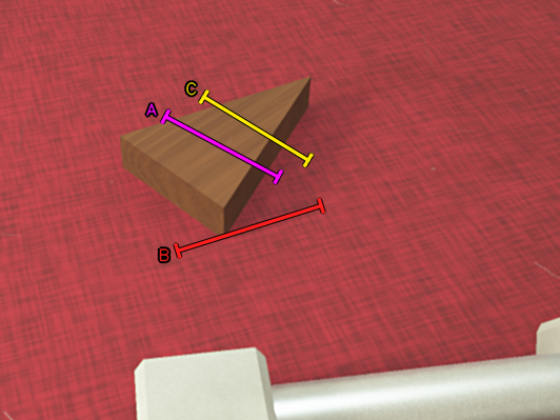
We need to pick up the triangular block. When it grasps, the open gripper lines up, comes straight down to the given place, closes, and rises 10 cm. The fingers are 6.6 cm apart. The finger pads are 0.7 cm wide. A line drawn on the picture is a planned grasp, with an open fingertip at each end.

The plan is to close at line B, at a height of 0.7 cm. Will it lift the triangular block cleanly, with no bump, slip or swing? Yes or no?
No
